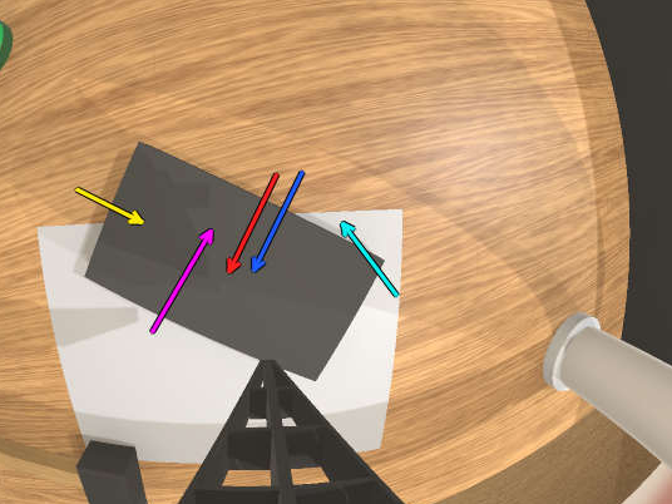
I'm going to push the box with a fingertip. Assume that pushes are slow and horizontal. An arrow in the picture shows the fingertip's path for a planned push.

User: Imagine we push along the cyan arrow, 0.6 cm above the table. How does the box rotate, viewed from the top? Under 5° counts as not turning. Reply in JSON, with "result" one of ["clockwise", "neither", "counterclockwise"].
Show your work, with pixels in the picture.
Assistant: The push goes from (396, 294) to (343, 223).
In the picture, it goes mostly up.
The center of mass is at (232, 266).
The push's line passes right of the center of mass.
Pushing up, right of the center of mass, turns it counterclockwise.
Answer: {"result": "counterclockwise"}
